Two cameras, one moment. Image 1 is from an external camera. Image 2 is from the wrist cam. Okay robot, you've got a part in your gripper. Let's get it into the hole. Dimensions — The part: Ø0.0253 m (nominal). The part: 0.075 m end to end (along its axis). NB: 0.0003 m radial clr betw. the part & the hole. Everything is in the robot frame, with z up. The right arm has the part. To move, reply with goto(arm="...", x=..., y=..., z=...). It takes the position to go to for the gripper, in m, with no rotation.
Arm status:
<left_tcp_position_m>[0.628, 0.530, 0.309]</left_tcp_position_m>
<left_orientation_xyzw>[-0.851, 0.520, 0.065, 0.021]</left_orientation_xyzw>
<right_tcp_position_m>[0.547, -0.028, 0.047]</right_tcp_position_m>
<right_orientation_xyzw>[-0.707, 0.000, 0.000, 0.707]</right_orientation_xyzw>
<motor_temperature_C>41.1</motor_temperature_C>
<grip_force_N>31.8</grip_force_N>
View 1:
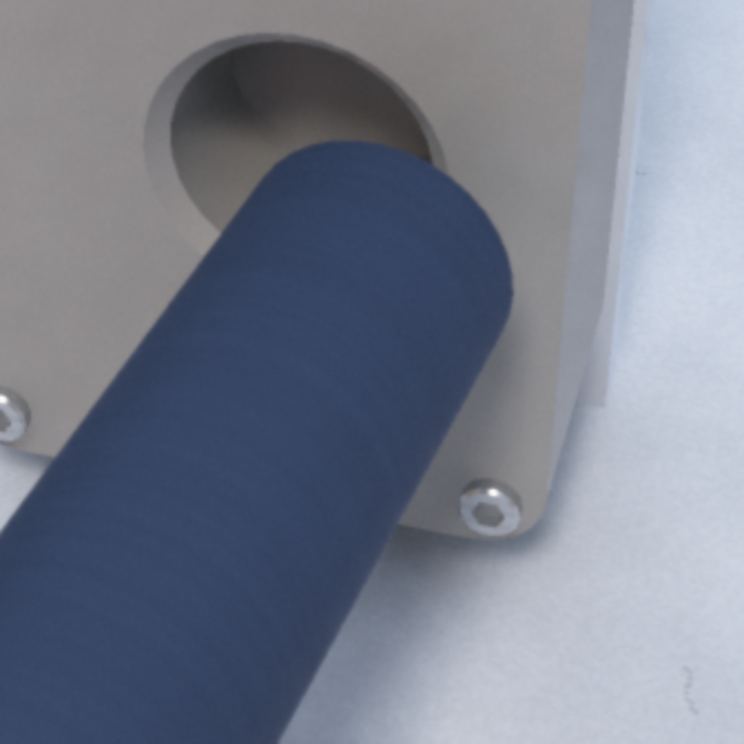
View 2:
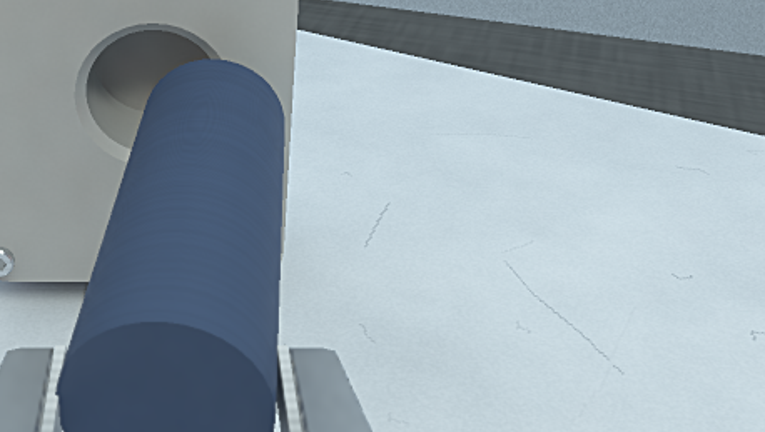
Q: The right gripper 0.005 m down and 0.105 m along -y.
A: goto(arm="right", x=0.547, y=-0.133, z=0.042)
